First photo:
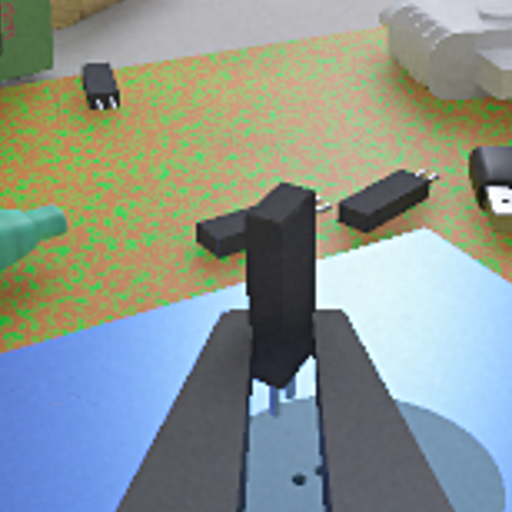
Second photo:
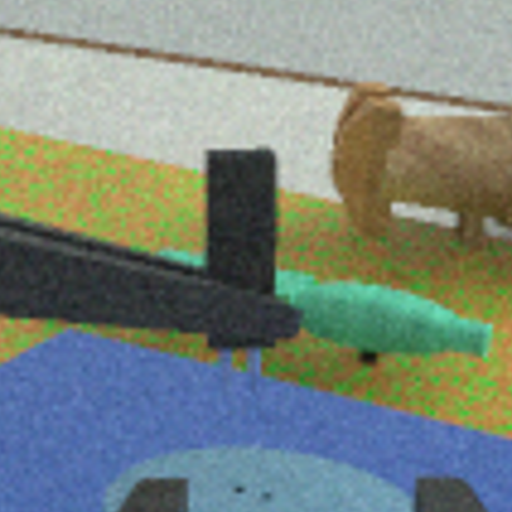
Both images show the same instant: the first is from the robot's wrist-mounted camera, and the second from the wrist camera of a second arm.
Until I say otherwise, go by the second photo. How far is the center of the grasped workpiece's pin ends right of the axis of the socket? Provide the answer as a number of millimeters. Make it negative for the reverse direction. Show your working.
Lower end at x=240, y=391, socket at x=251, y=492
Gap along the axis ≈ 11.7 mm
Pushed straight in, it lands at x=231, y=480
Its miss has a component of 21.2 px left
Scale that way ≈ 8.23 px/mm
Offset = 21.2 / 8.23 = 2.6 mm
Final answer: -2.6
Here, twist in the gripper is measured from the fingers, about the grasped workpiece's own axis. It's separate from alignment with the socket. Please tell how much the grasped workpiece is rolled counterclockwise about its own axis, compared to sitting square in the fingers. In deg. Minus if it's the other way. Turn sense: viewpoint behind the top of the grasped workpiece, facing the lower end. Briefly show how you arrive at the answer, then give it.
Across its lower end, its midline runs from x=220, y=391 to x=260, y=390
Square in the fingers, that would run from x=223, y=395 to x=257, y=387
So it's rolled about 29° clockwise
Final answer: -29
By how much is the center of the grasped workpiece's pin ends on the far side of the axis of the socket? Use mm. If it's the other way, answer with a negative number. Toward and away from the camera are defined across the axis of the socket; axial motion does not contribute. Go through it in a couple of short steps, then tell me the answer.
The second photo: lower end at x=240, y=391, socket at x=251, y=492
The first photo: lower end at x=282, y=404, socket at x=310, y=475
Let g be the gap along the axis, d the offset away from the second photo's camera, and s the offset to the right in the second photo
s ≈ -2.6 mm
In the second photo it looks 11.9 mm out along the axis: 0.91 g + 0.42 d = 11.9
In the first photo it looks -3.9 mm across the axis (right is positive): -0.84 d + 0.54 s = -3.9
Solving: g = 11.7 mm, d = 3.0 mm
Final answer: 3.0
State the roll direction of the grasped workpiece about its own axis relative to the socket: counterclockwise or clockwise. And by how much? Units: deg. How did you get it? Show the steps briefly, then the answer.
Across its lower end, its midline runs from x=220, y=391 to x=260, y=390
Matched to the socket, that would run from x=222, y=388 to x=258, y=394
So it's rolled about 29° counterclockwise
Final answer: 29° counterclockwise
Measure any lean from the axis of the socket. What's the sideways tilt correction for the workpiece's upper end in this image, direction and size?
Right, 5°
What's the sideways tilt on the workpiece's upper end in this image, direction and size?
Left, 5°
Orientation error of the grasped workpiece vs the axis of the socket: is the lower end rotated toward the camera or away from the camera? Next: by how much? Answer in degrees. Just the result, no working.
2° away
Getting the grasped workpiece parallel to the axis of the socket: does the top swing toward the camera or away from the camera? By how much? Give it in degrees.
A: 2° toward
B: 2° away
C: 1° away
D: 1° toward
B
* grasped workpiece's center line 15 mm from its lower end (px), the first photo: x=282, y=308
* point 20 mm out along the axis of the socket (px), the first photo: x=317, y=348
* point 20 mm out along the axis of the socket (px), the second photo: x=267, y=336
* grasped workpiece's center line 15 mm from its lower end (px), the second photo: x=240, y=273
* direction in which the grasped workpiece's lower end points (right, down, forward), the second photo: [-0.01, 0.95, 0.32]
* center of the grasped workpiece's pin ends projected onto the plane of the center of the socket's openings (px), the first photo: x=280, y=476
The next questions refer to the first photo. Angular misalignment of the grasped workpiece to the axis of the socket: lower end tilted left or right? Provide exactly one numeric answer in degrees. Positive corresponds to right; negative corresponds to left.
2
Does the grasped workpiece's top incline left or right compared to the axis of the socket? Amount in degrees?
2° left
